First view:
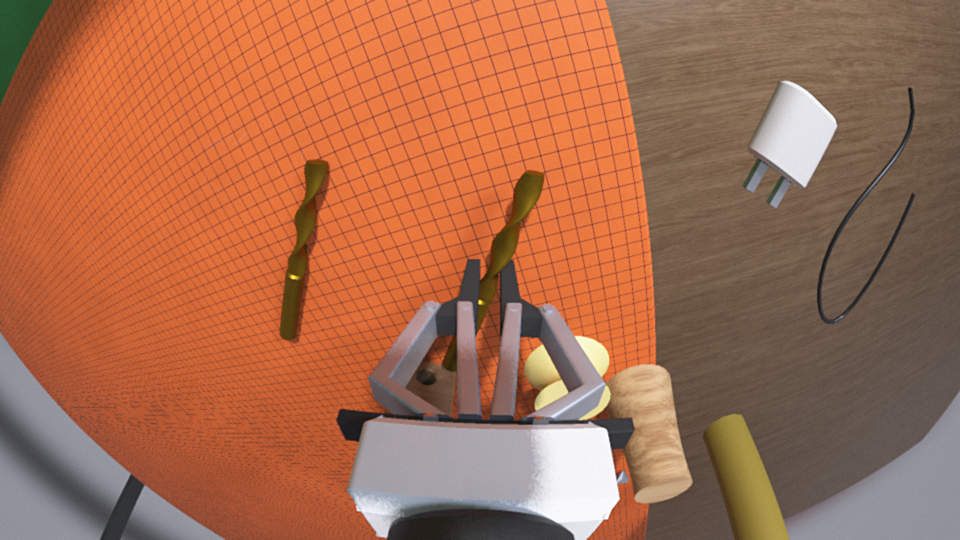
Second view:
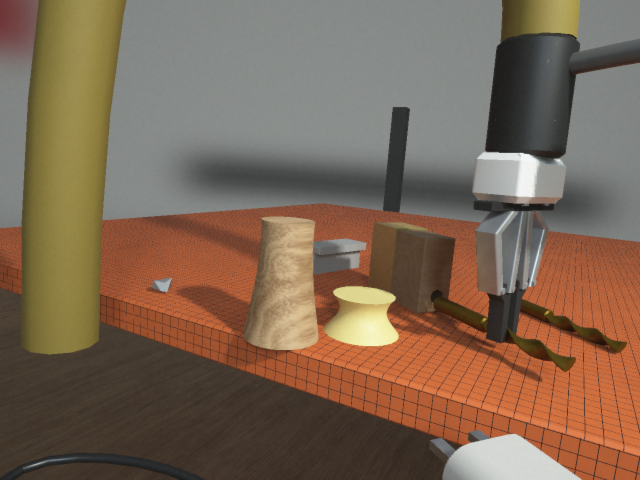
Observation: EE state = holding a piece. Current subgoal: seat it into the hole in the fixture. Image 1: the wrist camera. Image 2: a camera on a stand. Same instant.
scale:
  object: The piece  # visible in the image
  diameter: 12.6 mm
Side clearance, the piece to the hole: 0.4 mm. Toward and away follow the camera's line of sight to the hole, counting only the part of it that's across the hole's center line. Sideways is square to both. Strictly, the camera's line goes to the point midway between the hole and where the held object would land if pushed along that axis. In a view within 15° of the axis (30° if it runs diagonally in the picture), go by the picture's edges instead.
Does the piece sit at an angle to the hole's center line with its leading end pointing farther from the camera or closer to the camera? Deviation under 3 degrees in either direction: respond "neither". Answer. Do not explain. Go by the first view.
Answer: neither
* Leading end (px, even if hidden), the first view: (451, 365)
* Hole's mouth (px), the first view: (426, 376)
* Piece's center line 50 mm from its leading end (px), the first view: (476, 308)
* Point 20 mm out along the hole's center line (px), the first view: (433, 357)
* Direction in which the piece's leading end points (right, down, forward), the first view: [-0.32, 0.78, 0.53]
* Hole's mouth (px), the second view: (437, 297)
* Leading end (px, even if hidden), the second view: (438, 302)
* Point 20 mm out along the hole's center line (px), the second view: (451, 303)
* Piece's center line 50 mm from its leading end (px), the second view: (477, 321)
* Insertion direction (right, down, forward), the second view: [-0.42, -0.17, 0.89]
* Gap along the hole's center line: 18 mm
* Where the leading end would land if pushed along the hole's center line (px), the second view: (426, 297)
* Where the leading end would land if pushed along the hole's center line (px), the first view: (444, 381)
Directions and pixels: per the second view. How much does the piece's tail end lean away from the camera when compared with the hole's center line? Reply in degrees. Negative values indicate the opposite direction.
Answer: 0
